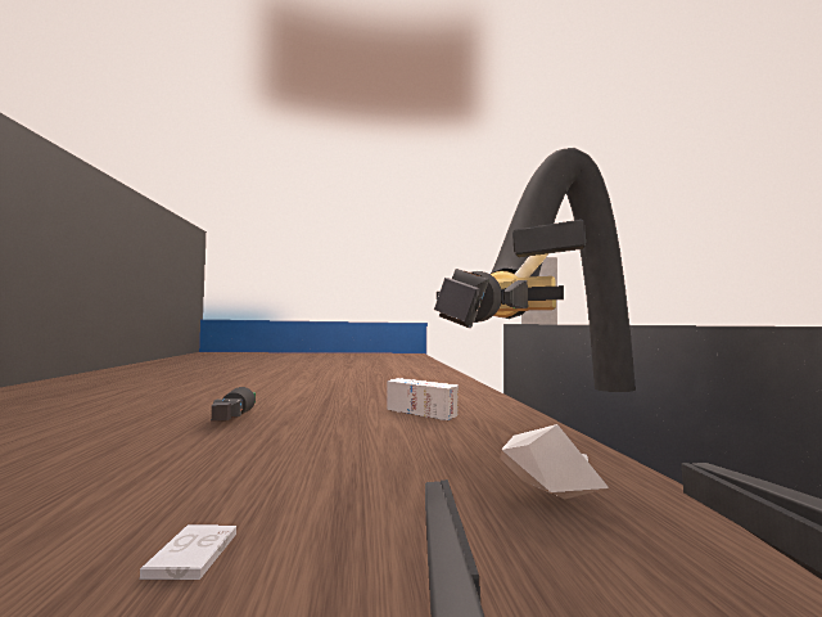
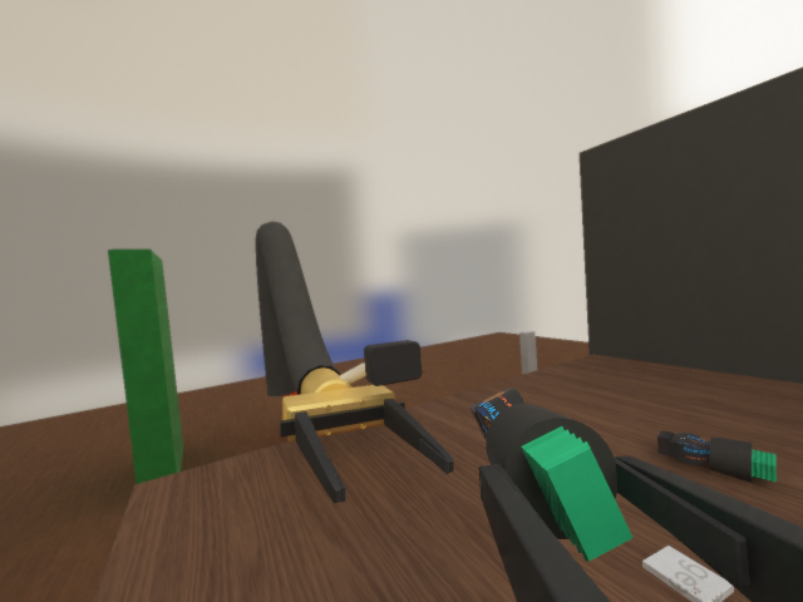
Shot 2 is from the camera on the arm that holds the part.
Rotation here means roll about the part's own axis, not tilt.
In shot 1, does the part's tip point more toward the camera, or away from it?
toward
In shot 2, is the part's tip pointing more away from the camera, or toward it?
away
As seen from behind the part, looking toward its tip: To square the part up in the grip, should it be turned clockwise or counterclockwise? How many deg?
22 degrees clockwise
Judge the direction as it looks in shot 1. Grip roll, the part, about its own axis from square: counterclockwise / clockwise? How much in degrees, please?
22 degrees clockwise
